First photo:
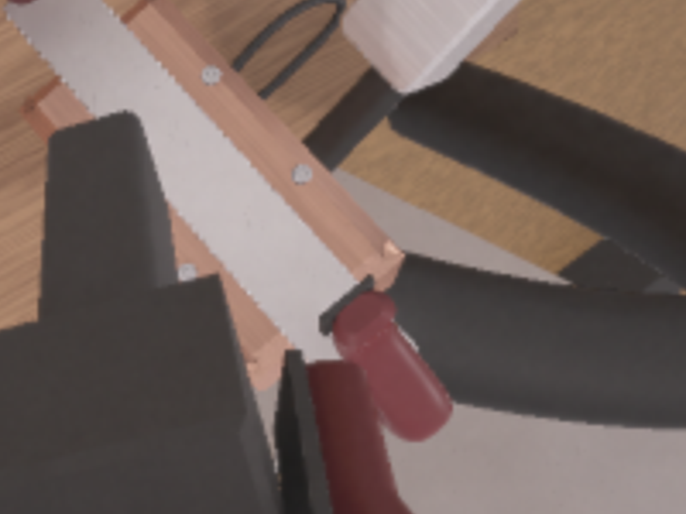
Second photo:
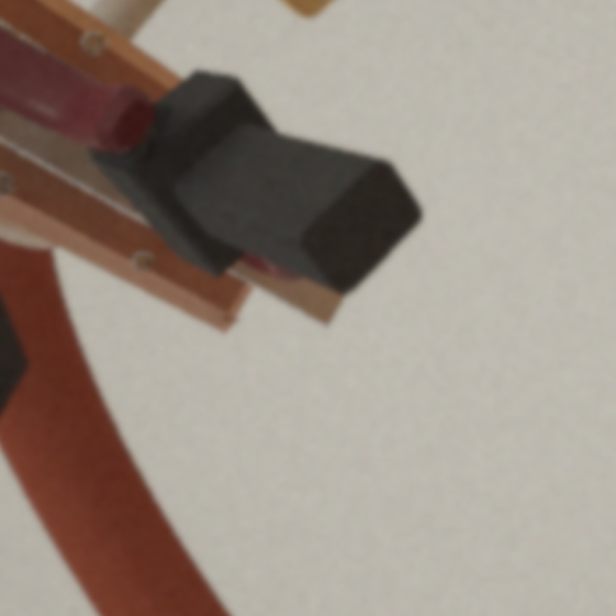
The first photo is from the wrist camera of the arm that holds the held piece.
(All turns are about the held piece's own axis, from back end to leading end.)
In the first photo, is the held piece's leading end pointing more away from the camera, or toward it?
Away
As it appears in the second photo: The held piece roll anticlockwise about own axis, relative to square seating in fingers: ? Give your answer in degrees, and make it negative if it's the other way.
-17.3
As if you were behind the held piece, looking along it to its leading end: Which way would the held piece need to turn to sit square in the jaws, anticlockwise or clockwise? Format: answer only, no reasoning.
Clockwise
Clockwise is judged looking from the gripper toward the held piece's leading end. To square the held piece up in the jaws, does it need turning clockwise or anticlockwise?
Clockwise
